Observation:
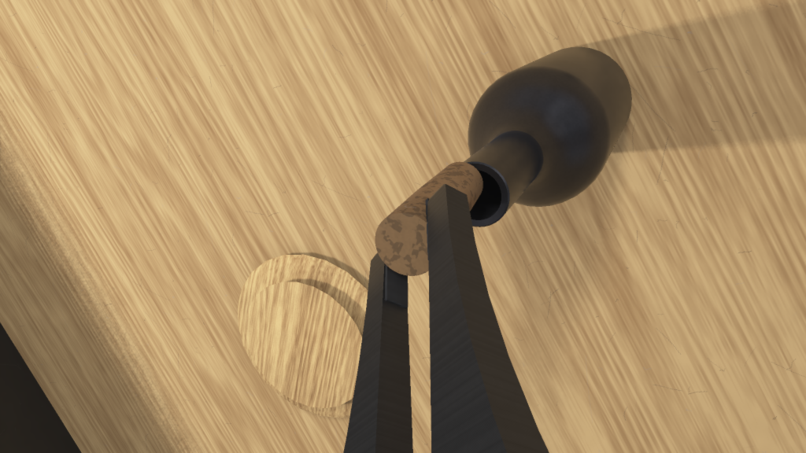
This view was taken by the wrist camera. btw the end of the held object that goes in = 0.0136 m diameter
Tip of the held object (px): [461, 183]
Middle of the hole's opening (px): [475, 195]
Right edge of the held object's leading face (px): [483, 185]
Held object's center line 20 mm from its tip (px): [438, 208]
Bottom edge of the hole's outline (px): [474, 219]
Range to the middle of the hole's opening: 17.5 cm
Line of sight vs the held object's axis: 24.1°
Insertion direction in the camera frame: [0.40, -0.31, 0.86]
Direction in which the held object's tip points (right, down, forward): [0.36, -0.36, 0.86]
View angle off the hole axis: 23.6°
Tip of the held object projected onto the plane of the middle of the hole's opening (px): [462, 182]

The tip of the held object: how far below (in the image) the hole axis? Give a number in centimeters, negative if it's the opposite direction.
-0.3

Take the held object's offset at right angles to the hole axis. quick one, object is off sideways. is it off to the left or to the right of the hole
to the left

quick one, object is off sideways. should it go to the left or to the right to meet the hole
to the right

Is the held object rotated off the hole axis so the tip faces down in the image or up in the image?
Up

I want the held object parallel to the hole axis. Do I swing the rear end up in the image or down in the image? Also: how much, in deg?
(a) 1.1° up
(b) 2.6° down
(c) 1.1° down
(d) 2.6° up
d

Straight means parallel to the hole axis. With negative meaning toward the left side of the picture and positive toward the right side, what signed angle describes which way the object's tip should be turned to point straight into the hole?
+2.5°
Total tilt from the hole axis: 3.6°
